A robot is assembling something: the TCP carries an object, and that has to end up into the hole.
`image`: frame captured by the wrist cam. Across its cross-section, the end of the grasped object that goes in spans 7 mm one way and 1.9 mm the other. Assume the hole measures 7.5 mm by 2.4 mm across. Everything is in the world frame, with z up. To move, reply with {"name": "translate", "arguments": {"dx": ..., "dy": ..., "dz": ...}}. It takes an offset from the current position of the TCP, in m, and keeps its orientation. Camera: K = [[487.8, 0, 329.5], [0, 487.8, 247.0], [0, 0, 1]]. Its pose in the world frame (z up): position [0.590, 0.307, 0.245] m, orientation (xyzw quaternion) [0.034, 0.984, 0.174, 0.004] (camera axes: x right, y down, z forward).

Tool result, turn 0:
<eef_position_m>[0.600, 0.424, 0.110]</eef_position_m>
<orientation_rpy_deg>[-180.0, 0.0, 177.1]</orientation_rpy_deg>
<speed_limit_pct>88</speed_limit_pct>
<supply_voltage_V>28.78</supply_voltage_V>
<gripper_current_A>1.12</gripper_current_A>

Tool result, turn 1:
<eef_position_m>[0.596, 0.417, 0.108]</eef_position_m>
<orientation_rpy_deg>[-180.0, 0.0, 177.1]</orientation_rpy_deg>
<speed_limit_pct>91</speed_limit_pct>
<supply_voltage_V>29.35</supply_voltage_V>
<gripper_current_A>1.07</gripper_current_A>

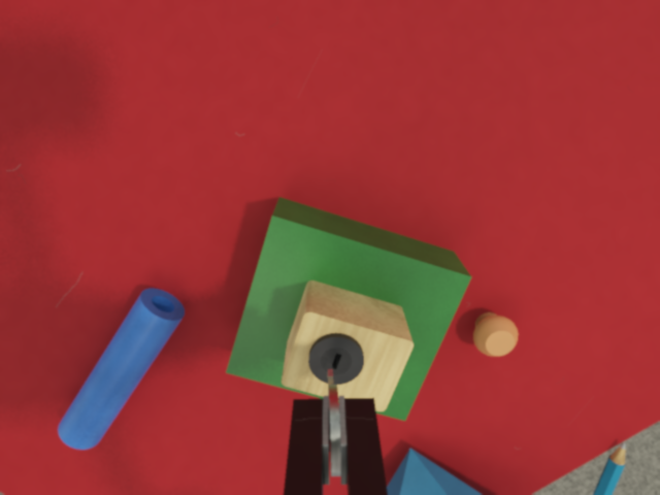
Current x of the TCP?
0.596 m
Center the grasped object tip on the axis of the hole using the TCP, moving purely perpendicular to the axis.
{"name": "translate", "arguments": {"dx": -0.003, "dy": 0.001, "dz": 0.000}}
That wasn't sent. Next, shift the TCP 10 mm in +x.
{"name": "translate", "arguments": {"dx": 0.010, "dy": 0.000, "dz": 0.000}}
